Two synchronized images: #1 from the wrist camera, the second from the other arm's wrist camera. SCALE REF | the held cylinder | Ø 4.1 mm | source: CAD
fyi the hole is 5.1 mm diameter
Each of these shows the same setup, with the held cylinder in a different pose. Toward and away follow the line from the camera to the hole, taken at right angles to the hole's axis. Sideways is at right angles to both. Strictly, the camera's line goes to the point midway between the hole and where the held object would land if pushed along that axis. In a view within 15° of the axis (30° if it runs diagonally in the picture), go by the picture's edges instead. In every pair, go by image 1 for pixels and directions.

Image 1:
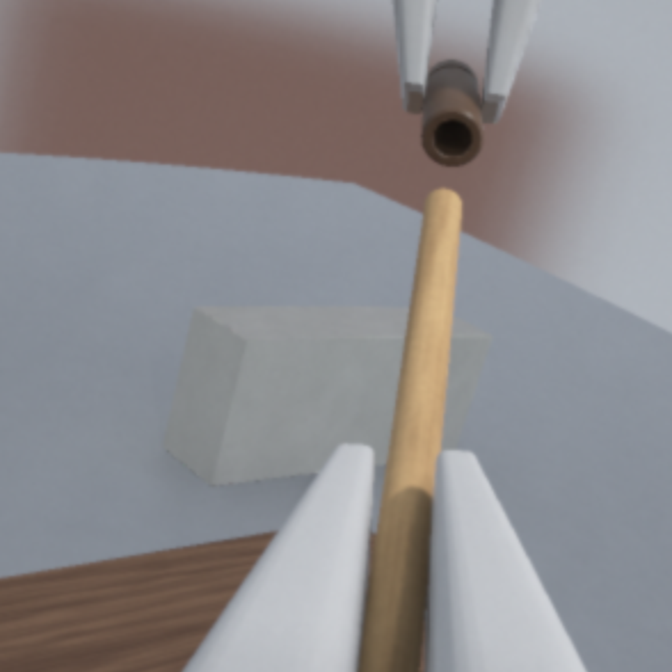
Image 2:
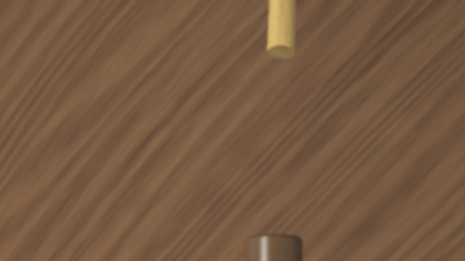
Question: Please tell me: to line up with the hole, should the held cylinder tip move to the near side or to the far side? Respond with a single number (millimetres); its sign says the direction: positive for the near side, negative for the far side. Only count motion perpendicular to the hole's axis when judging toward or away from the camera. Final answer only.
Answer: -1.2
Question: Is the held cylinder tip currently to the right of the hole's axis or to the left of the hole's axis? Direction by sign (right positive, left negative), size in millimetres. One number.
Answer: -1.1
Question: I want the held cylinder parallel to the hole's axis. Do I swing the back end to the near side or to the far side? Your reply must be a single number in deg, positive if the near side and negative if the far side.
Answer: 6
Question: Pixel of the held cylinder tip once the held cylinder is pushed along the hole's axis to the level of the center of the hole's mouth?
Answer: (443, 129)

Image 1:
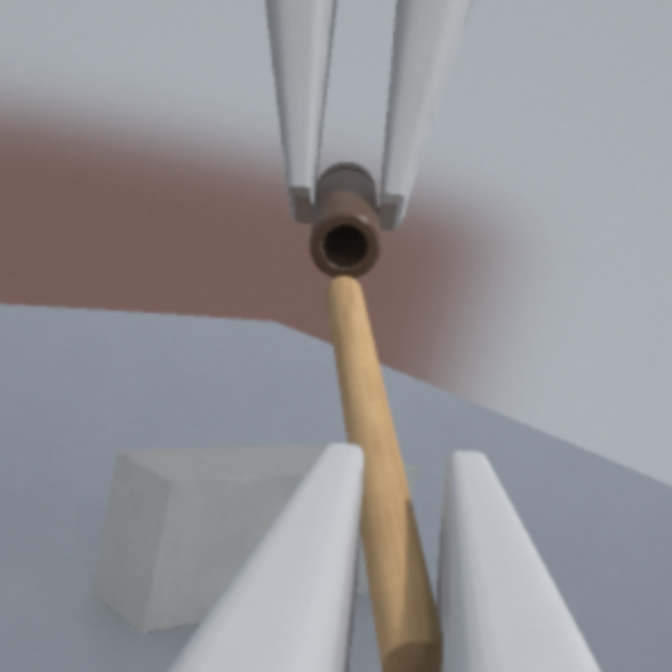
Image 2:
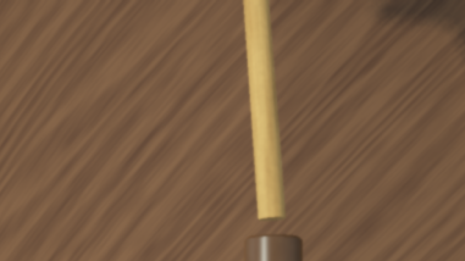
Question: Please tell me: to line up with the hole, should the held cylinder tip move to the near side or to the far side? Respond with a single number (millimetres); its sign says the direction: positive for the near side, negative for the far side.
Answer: 4.5
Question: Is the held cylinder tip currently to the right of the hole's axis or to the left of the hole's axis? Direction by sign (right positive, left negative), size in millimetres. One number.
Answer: -0.1
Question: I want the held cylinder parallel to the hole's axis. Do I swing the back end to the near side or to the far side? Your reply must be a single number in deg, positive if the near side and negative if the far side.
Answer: 0
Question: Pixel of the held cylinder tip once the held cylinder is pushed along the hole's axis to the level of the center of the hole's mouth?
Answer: (343, 284)

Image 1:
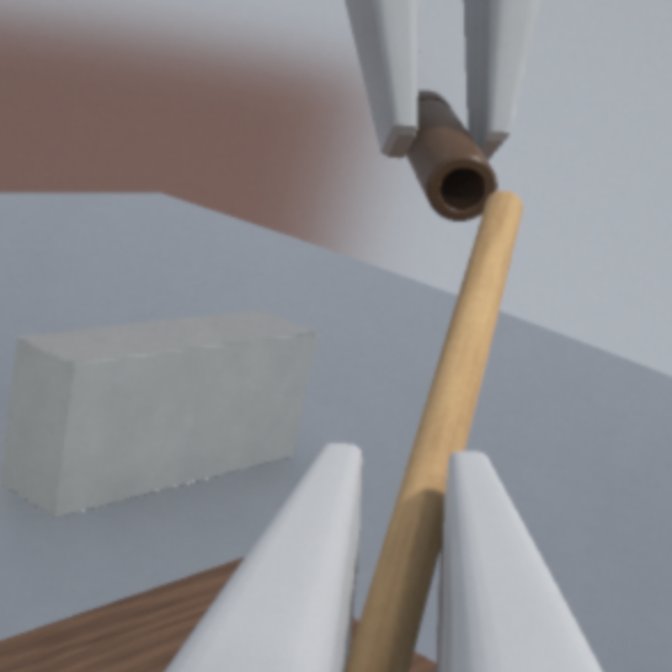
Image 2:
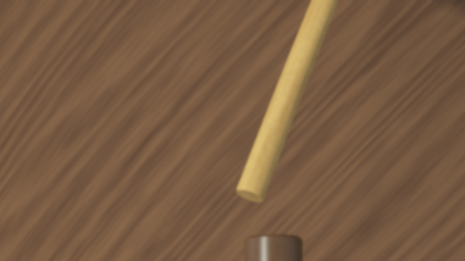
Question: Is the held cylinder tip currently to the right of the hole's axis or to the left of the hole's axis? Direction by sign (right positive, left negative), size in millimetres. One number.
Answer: 2.9
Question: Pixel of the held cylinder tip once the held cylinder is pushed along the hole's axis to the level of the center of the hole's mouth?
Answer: (492, 188)
